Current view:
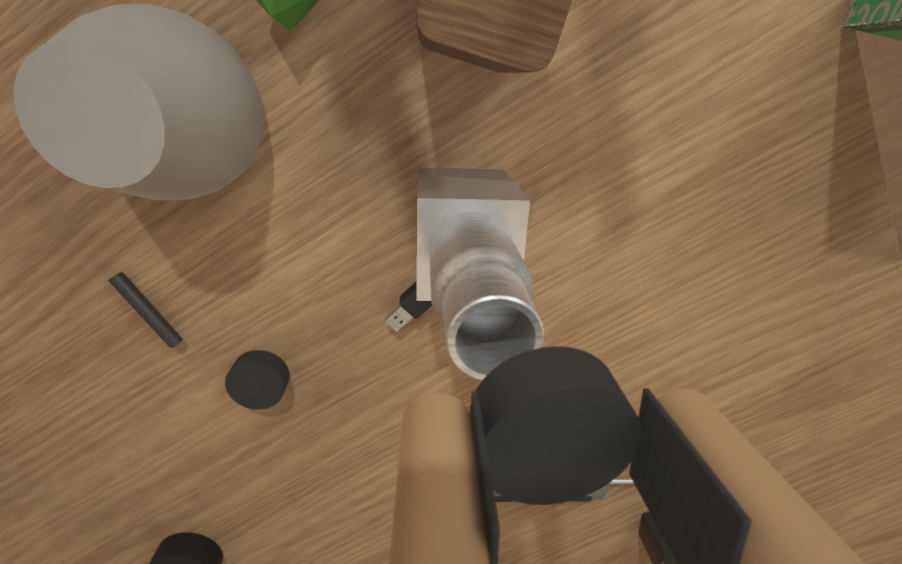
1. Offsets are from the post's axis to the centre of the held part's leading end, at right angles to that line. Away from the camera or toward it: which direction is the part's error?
Away from the camera.
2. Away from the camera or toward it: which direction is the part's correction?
Toward the camera.
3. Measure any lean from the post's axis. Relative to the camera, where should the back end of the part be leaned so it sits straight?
Toward the camera
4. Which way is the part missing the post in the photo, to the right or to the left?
It's missing it to the right.
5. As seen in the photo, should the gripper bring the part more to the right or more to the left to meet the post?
It should bring it more to the left.
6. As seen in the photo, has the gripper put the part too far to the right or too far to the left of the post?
It has put it too far to the right.
